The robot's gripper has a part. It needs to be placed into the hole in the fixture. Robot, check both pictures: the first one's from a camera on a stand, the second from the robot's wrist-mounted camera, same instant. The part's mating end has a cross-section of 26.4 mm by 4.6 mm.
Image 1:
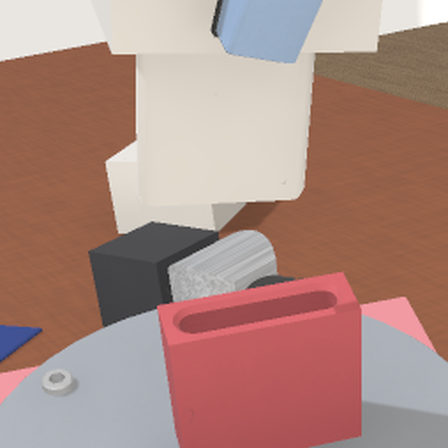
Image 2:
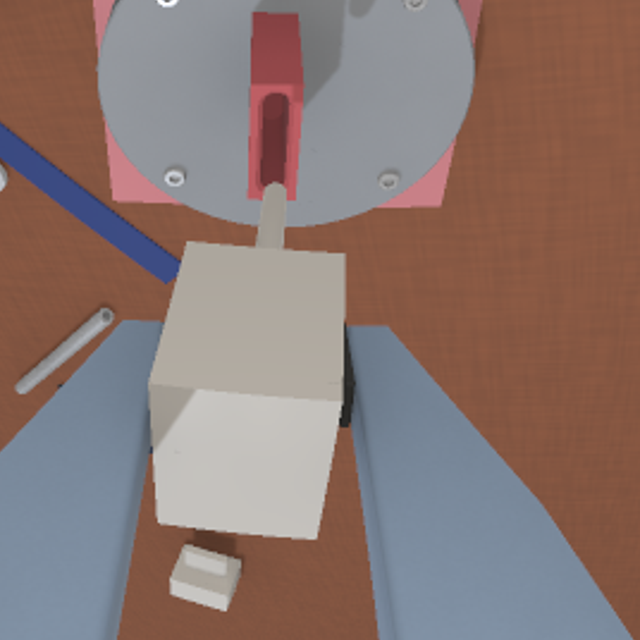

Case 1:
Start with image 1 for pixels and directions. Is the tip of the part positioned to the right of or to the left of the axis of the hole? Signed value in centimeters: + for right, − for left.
-0.45
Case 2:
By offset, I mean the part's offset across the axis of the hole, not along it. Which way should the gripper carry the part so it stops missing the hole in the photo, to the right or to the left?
It should carry it to the right.
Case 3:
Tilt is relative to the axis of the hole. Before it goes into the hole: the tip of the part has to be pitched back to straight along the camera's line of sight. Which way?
Away from the lens
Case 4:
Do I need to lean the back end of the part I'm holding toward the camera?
Yes.
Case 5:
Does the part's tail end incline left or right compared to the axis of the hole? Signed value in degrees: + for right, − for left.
+7
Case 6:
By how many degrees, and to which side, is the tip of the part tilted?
7° to the left
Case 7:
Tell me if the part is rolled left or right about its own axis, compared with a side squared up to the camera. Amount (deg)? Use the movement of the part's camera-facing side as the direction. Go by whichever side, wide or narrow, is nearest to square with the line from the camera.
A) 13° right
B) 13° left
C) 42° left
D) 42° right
A
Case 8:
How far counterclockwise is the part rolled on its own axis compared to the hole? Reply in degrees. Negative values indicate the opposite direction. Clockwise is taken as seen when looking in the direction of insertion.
0
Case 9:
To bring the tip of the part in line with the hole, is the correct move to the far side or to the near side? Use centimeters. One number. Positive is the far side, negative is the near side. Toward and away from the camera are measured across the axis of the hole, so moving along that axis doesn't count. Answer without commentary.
+0.05
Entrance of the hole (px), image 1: (258, 307)
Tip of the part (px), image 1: (221, 196)
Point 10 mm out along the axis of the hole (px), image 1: (255, 259)
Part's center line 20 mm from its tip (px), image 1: (226, 72)
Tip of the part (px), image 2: (273, 233)
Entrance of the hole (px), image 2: (274, 145)
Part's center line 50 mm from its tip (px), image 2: (247, 424)
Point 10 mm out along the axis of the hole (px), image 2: (274, 175)
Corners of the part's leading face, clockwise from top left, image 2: (265, 183), (287, 185), (280, 279), (260, 277)
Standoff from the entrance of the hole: 2.27 cm
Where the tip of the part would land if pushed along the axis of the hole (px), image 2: (272, 161)
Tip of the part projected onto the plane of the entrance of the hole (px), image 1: (232, 311)
